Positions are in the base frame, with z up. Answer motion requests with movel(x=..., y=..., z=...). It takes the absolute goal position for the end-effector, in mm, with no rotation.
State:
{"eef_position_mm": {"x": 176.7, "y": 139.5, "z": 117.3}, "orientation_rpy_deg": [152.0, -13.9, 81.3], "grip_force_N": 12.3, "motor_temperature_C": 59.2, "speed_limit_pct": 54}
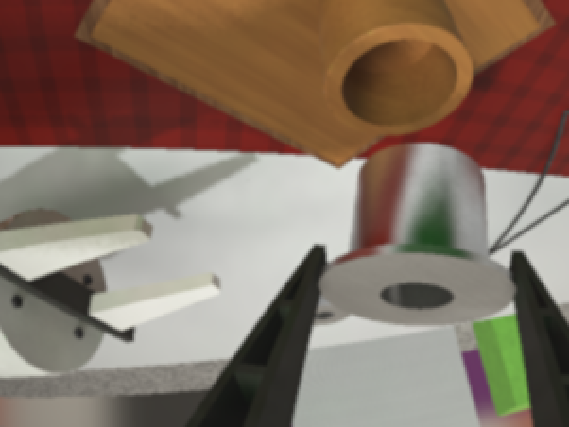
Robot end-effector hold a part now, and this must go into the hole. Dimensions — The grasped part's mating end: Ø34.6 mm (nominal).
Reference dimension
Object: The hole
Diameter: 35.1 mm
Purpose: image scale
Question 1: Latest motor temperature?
59.2 C

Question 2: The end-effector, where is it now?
{"x": 176.7, "y": 139.5, "z": 117.3}

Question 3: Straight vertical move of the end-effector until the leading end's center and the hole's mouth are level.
movel(x=176.7, y=139.5, z=86.6)
